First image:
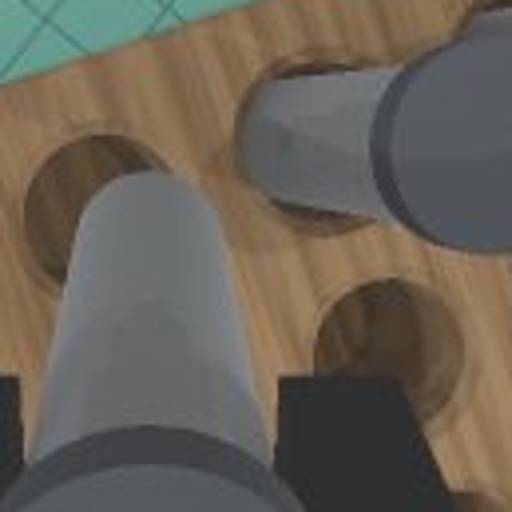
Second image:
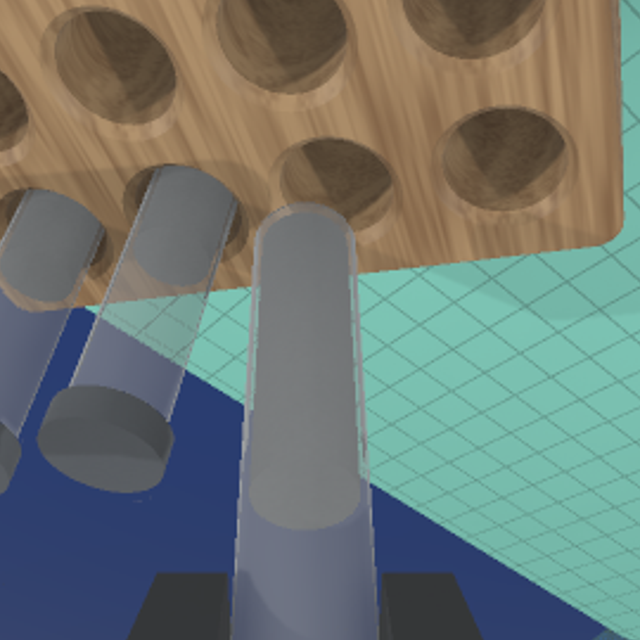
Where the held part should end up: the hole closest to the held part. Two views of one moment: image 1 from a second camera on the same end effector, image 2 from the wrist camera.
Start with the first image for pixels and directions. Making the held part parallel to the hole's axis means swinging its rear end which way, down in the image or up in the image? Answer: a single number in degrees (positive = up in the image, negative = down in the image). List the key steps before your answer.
Tip at (149, 241)
50 mm back along its center line: (149, 381)
If it were straight, that would be at (262, 289)
The difference has a component of 92.1 px down in the image
At about 13.01 px/mm, that's 92.1 / 13.01 = 7.1 mm
Its rear end leans asin(7.1 / 50) = 8° that way, so its tip points up in the image
So: 8
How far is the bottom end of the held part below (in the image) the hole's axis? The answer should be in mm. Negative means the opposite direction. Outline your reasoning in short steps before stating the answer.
Tip at (149, 241), hole at (107, 217)
Gap along the axis ≈ 14.0 mm
Pushed straight in, it lands at (128, 233)
Its miss has a component of 16.3 px down in the image
Scale that way ≈ 8.57 px/mm
Offset = 16.3 / 8.57 = 1.9 mm
So: 1.9
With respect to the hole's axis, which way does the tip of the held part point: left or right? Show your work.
Tip at (149, 241)
50 mm back along its center line: (149, 381)
If it were straight, that would be at (262, 289)
The difference has a component of 109.1 px left
At about 12.82 px/mm, that's 109.1 / 12.82 = 8.5 mm
Its rear end leans asin(8.5 / 50) = 10° that way, so its tip points right
So: right
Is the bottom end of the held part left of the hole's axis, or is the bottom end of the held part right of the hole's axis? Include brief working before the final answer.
Tip at (149, 241), hole at (107, 217)
Gap along the axis ≈ 14.0 mm
Pushed straight in, it lands at (128, 233)
Its miss has a component of 21.7 px right
Scale that way ≈ 8.49 px/mm
Offset = 21.7 / 8.49 = 2.6 mm
So: right
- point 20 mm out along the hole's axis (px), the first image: (135, 228)
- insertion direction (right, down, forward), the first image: [-0.17, -0.05, 0.98]
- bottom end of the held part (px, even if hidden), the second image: (304, 243)
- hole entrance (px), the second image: (334, 195)
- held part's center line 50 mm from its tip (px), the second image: (304, 486)
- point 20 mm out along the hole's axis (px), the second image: (314, 281)
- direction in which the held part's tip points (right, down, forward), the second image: [0.00, -0.75, 0.66]
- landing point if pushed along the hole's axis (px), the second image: (319, 184)
